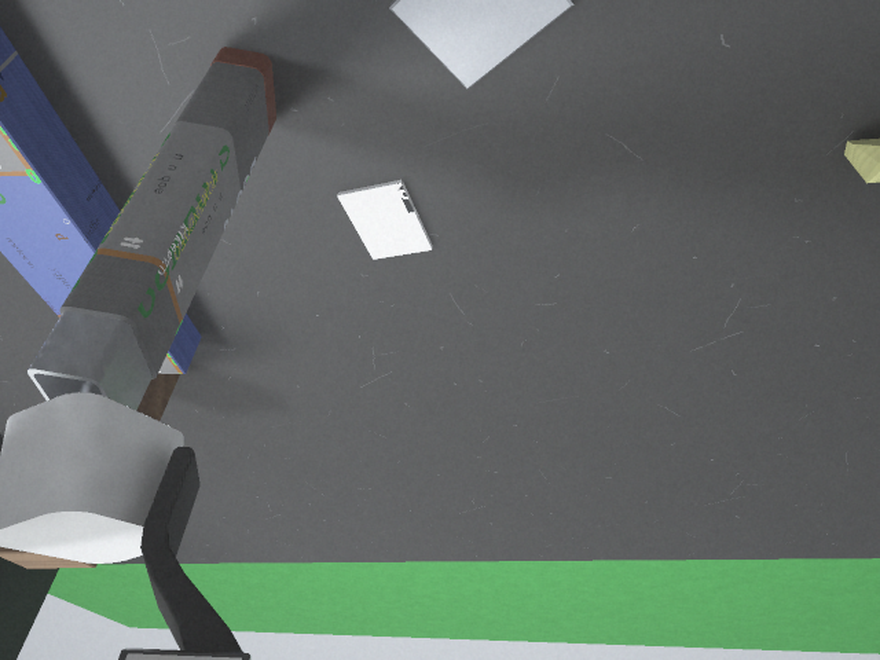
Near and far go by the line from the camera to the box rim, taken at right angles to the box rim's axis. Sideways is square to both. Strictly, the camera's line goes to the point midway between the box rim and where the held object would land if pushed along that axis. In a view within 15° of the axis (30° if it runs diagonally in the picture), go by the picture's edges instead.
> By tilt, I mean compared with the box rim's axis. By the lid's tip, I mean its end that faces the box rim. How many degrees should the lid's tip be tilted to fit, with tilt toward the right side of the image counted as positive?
17°

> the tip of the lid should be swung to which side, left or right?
right

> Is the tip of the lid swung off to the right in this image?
No.

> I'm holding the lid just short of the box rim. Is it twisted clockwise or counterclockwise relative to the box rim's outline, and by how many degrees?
Counterclockwise, 28 degrees.

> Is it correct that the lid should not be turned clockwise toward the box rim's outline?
No

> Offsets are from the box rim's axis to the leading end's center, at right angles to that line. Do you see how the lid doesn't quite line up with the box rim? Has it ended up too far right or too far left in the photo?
It's ended up too far right.

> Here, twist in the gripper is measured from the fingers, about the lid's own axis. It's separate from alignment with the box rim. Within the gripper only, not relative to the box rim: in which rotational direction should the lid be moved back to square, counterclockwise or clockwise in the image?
Clockwise

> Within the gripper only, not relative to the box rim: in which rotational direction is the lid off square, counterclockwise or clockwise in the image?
Counterclockwise

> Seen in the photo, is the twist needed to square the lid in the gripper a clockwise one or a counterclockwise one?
It's a clockwise twist.
